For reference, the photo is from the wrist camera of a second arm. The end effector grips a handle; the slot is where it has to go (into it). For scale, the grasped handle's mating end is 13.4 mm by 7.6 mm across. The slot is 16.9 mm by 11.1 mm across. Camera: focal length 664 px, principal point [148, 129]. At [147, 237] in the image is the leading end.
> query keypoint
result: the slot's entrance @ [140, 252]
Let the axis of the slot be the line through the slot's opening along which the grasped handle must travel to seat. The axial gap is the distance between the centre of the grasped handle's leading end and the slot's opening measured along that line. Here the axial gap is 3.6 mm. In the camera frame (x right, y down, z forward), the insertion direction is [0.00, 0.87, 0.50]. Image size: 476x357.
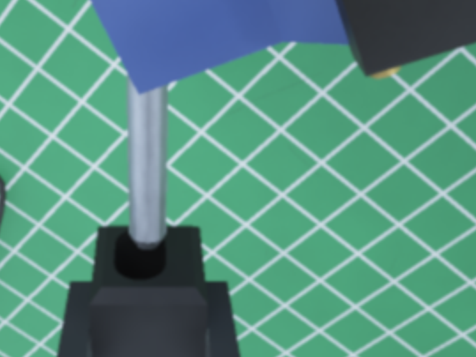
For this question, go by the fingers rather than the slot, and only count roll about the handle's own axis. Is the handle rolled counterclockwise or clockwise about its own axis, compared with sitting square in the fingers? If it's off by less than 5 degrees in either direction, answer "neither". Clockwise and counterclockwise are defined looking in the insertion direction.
neither
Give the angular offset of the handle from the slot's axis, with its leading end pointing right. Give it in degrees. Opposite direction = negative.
0.0
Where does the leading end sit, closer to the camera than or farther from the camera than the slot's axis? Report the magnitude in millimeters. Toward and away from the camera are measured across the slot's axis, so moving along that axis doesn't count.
Farther, 0.8 mm
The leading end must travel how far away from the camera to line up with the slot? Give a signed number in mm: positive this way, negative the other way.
-0.8
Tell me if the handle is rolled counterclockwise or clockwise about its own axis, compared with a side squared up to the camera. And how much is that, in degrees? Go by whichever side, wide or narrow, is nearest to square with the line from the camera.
Clockwise, 0.3 degrees
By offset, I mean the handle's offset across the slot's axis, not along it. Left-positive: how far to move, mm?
1.6 mm
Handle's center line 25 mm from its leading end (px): [147, 135]
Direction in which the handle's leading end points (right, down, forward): [0.00, 0.87, 0.50]
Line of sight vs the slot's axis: 49.6 degrees
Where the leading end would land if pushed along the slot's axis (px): [147, 250]
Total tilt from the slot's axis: 0.0 degrees
